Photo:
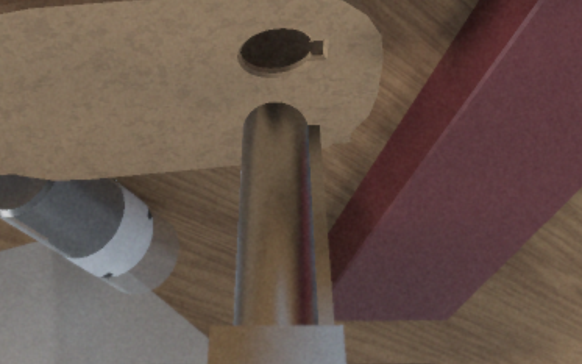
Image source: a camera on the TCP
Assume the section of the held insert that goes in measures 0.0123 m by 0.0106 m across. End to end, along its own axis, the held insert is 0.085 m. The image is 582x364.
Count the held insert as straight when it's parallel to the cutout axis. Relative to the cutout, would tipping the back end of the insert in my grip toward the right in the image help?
Yes
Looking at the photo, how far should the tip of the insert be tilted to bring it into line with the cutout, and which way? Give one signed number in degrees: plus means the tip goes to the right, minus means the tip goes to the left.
-3°
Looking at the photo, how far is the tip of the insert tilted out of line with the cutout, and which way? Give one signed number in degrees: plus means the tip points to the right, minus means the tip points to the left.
3°
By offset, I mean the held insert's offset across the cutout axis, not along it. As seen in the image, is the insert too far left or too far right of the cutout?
Too far left
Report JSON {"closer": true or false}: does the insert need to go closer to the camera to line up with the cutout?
{"closer": true}
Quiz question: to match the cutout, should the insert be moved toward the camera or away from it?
Toward it
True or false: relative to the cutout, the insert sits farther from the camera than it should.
True
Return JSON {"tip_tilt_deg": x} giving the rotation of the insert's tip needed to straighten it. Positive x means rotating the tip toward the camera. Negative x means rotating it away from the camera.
{"tip_tilt_deg": 30}
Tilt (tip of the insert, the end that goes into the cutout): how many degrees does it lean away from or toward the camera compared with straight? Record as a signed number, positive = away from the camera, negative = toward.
30°
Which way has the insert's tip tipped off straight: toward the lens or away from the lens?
Away from the lens, by 30°.
